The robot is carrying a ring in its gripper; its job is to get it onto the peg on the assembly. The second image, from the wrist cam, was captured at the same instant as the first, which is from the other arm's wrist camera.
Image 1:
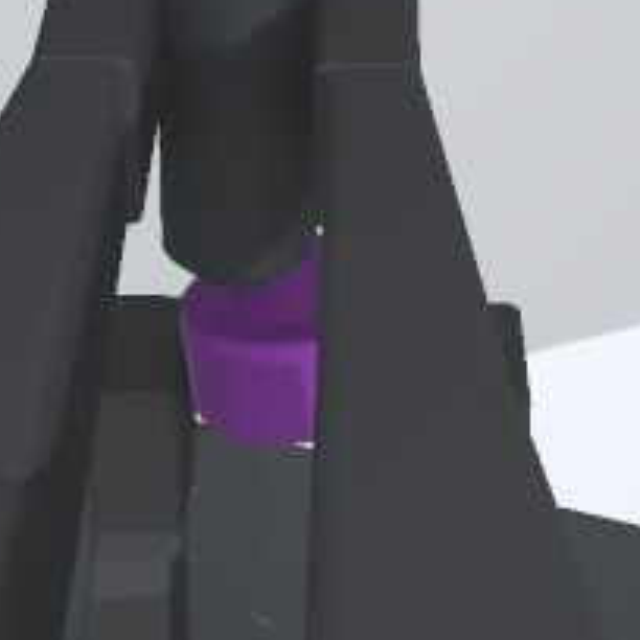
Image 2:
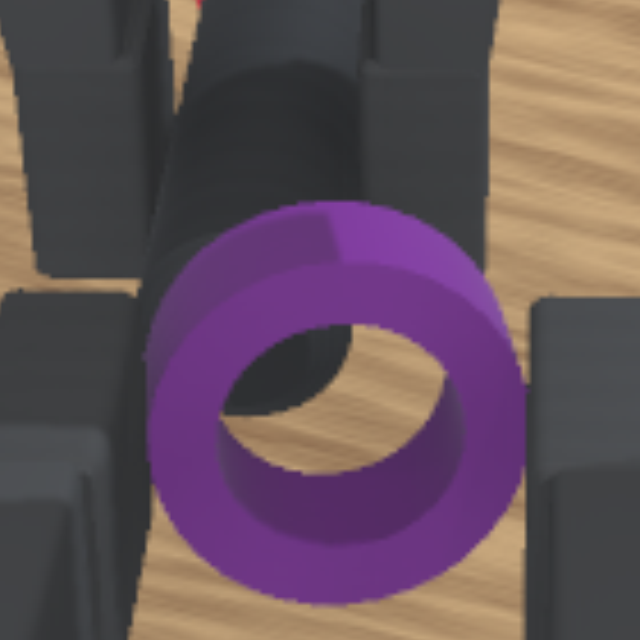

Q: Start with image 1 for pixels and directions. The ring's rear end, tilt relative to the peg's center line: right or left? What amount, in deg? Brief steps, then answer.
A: Leading end at (301, 285)
10 mm back along its center line: (319, 410)
If it were straight, that would be at (300, 401)
The difference has a component of 19.0 px right
At about 13.67 px/mm, that's 19.0 / 13.67 = 1.4 mm
Its rear end leans asin(1.4 / 10) = 8° that way, so its leading end points left
Answer: Right, 8 degrees
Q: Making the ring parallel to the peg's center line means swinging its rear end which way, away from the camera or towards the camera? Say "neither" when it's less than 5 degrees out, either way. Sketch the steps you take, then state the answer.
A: Leading end at (301, 285)
10 mm back along its center line: (319, 410)
If it were straight, that would be at (300, 401)
The difference has a component of 11.3 px towards the camera
At about 8.34 px/mm, that's 11.3 / 8.34 = 1.4 mm
Its rear end leans asin(1.4 / 10) = 8° that way, so its leading end points away from the camera
Answer: Away
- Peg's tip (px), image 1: (238, 261)
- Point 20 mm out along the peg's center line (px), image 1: (240, 489)
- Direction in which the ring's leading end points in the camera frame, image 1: [-0.13, -0.96, -0.27]
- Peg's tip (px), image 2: (239, 347)
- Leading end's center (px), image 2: (327, 367)
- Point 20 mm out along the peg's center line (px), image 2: (199, 597)
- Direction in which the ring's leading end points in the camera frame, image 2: [-0.14, -0.39, 0.91]
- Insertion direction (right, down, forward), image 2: [0.01, -0.51, 0.86]
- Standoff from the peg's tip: 1.8 mm
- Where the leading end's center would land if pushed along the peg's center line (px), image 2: (330, 347)
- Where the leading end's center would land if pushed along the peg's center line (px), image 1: (301, 263)
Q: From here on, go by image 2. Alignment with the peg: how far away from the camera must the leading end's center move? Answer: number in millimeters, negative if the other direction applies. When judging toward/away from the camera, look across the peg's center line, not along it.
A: 0.7
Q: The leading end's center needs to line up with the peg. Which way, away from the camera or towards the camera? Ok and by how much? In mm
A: Away, 0.7 mm
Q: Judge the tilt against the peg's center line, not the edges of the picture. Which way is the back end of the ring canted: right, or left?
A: It's canted right.
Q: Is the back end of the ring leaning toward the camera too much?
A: Yes
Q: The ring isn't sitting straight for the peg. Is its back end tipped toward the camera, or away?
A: Toward
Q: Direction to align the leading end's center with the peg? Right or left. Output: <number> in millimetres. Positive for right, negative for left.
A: -4.4
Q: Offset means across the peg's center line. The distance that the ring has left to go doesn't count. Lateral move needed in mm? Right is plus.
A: -4.4 mm
